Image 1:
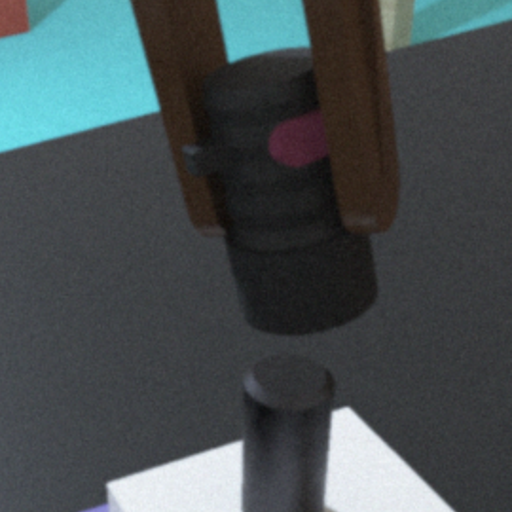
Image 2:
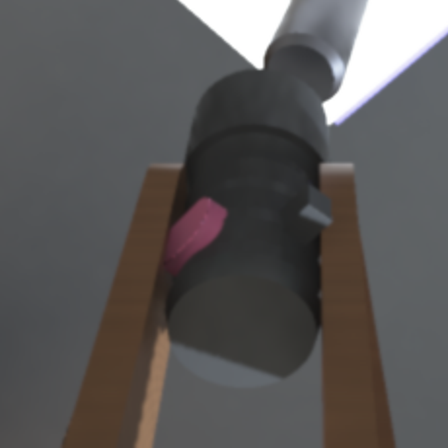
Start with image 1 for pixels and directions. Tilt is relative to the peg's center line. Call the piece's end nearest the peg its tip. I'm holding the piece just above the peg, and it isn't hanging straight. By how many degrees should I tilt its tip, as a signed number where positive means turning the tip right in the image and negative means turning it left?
-13°
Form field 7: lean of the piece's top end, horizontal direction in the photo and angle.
Left, 13°
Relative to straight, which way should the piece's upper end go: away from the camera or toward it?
Its upper end should go toward the camera.
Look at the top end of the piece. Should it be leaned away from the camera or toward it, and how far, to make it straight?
Toward the camera, 3 degrees
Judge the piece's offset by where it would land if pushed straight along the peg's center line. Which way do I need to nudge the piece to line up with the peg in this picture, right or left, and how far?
Left, 2.4 mm
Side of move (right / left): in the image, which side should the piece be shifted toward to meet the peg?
Left
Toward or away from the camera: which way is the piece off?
Toward the camera
